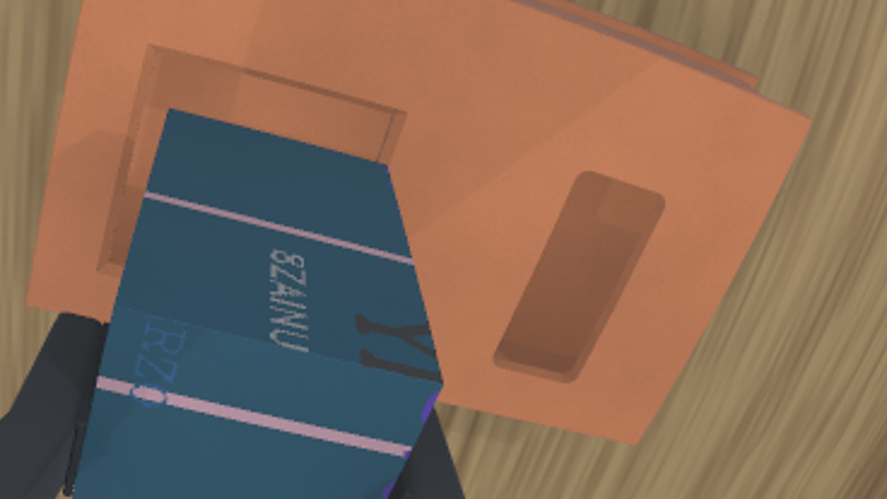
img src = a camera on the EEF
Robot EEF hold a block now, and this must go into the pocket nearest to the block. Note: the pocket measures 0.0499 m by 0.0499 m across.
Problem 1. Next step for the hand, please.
It's lined up and straight, so guide it straight in.
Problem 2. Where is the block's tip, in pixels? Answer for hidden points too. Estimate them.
[249, 232]
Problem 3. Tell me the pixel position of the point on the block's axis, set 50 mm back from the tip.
[242, 389]
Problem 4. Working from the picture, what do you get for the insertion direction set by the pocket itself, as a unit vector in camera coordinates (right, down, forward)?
[0.04, -0.52, 0.85]
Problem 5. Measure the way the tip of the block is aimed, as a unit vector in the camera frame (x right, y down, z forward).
[0.05, -0.53, 0.85]
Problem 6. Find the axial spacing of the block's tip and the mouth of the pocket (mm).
16 mm
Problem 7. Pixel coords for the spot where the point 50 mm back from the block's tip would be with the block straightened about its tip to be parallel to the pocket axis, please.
[244, 387]
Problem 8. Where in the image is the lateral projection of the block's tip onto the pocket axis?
[243, 230]
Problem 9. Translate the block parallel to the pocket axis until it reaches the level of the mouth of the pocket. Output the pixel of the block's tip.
[251, 196]
